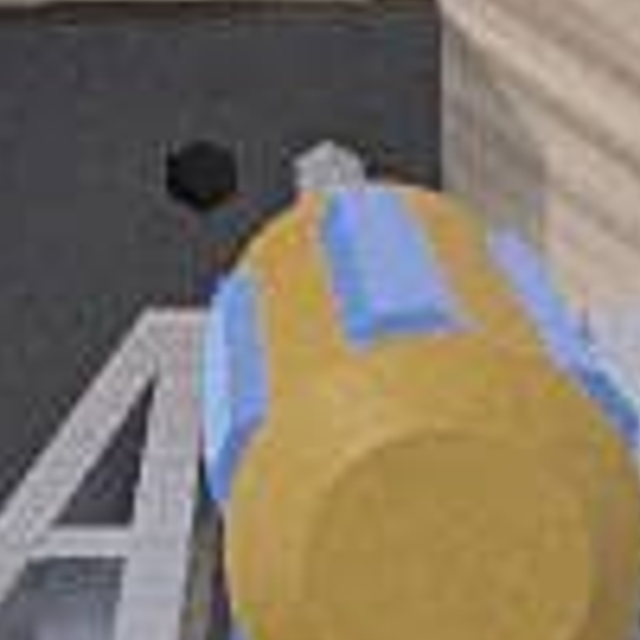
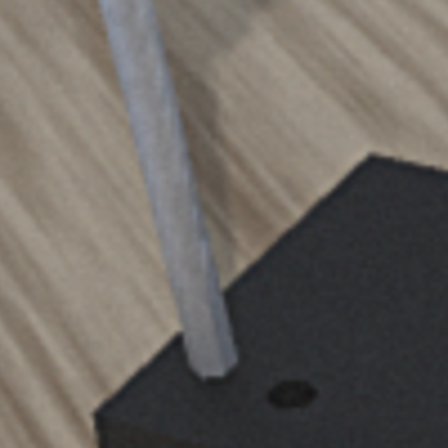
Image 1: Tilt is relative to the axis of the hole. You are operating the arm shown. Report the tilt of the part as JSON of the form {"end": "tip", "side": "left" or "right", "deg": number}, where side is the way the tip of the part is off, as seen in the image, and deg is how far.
{"end": "tip", "side": "left", "deg": 3.8}

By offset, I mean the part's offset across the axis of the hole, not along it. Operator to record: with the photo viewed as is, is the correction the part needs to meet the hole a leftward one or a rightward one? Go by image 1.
Leftward

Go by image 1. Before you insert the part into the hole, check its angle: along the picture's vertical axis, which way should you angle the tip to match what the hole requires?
Up
